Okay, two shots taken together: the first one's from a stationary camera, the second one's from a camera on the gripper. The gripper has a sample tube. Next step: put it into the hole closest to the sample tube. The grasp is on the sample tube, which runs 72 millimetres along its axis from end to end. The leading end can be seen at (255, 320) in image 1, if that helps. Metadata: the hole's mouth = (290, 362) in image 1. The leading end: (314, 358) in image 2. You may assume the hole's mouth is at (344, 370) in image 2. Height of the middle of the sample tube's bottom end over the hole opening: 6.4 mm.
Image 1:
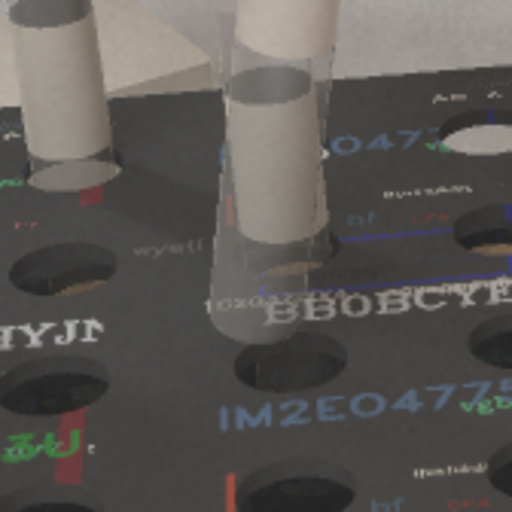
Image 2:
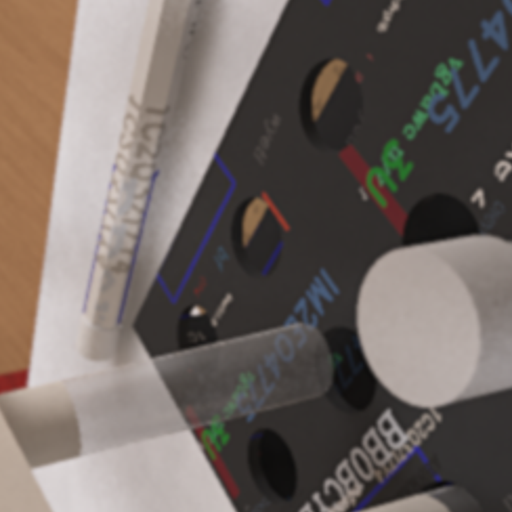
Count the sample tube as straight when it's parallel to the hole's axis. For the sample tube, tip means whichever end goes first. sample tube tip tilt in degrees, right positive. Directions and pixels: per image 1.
-10.3
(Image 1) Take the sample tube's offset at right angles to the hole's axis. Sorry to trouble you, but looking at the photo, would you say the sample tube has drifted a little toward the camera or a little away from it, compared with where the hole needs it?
toward
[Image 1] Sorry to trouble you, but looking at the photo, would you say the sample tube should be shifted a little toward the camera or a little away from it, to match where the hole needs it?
away
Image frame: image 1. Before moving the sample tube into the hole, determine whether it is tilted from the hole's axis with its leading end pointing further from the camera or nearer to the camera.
further
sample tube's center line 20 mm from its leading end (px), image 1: (272, 163)
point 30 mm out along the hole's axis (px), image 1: (264, 118)
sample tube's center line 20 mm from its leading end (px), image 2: (178, 391)
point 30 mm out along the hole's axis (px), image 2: (162, 411)
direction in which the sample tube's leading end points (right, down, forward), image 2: [0.96, -0.22, 0.19]
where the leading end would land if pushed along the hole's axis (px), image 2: (351, 350)
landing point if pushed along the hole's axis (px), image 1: (261, 369)
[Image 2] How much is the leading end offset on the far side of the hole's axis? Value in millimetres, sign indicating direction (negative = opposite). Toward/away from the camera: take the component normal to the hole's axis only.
-2
